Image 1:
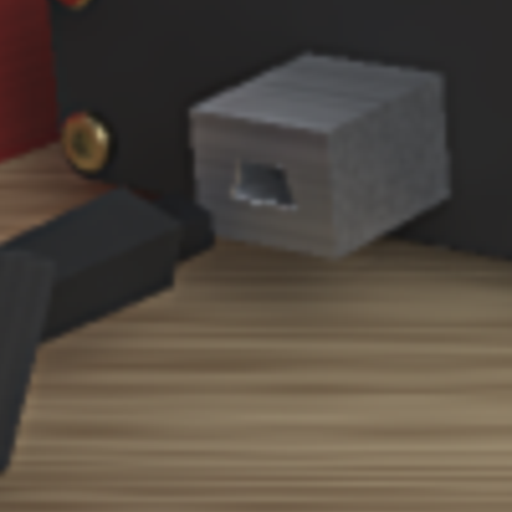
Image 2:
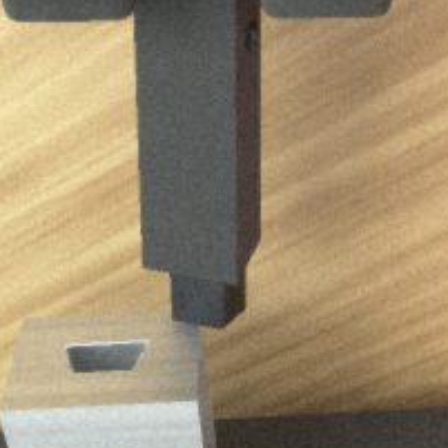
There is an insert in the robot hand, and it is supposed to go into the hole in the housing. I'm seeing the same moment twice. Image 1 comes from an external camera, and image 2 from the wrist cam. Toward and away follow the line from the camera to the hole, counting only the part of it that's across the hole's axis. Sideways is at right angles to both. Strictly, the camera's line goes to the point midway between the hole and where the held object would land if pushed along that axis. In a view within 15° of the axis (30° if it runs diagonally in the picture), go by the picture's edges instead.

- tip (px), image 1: [192, 216]
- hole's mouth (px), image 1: [262, 183]
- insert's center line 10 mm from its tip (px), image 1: [126, 245]
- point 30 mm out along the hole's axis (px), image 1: [73, 281]
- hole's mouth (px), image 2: [104, 356]
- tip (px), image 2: [203, 314]
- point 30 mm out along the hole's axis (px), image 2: [44, 48]
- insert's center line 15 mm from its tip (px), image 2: [201, 177]
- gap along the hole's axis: 1 mm
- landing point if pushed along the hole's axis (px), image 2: [204, 319]
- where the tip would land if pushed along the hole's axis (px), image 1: [196, 214]
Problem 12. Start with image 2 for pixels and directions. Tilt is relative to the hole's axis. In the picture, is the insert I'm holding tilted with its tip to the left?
Yes
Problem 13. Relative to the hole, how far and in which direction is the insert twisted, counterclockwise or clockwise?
It's twisted 17° clockwise.
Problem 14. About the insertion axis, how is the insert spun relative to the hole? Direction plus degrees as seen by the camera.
CW 17°
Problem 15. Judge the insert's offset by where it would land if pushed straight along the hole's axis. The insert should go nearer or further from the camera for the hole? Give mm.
Nearer, 3 mm.
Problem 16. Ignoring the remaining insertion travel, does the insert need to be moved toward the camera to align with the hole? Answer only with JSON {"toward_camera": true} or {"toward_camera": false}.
{"toward_camera": true}
